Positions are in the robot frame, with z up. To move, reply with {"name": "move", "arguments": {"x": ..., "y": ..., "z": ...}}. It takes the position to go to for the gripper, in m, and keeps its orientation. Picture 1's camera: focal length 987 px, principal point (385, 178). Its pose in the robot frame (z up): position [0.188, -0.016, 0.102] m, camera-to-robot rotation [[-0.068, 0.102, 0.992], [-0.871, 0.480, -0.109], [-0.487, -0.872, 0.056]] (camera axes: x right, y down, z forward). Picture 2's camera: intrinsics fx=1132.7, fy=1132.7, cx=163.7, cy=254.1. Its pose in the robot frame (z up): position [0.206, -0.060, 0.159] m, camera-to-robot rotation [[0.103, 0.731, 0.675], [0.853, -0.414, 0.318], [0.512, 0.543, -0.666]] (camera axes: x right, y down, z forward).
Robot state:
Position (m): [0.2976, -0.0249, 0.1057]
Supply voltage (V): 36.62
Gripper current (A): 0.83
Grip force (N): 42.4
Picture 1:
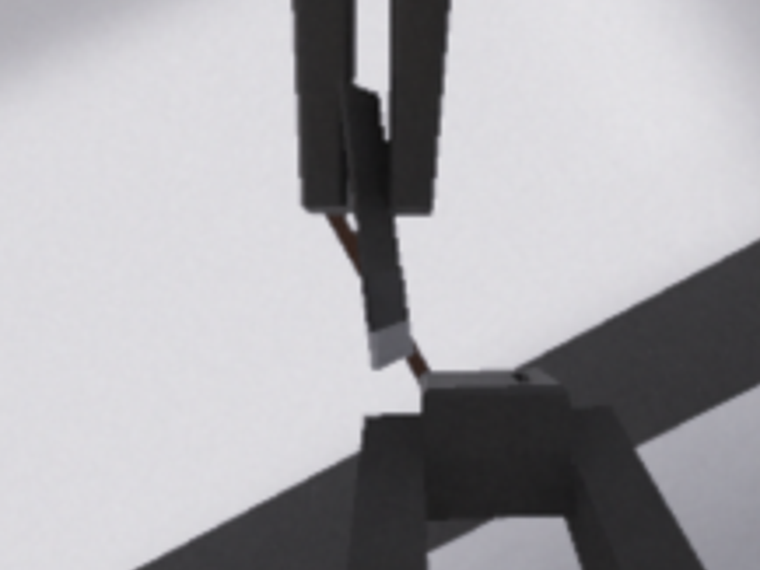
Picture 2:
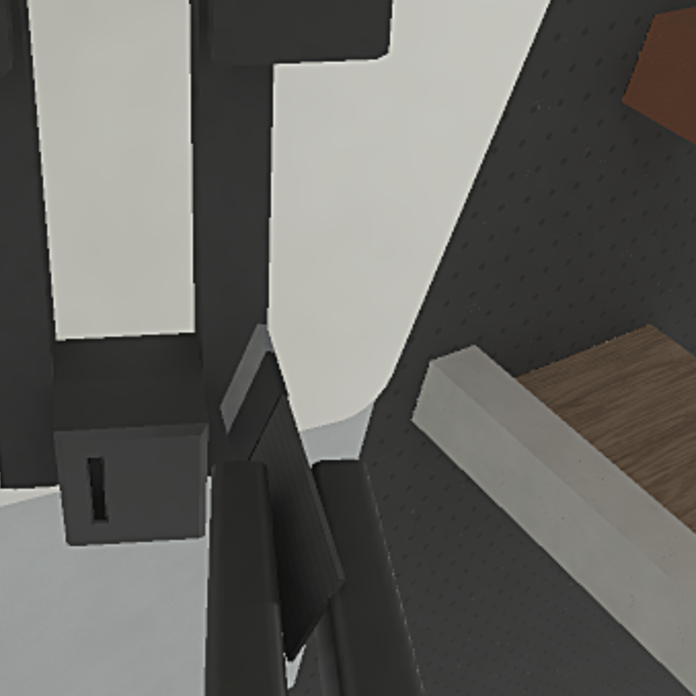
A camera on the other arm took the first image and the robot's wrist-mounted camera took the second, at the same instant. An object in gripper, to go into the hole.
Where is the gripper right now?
[0.2976, -0.0249, 0.1057]

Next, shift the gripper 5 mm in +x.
{"name": "move", "arguments": {"x": 0.3026, "y": -0.0249, "z": 0.1057}}
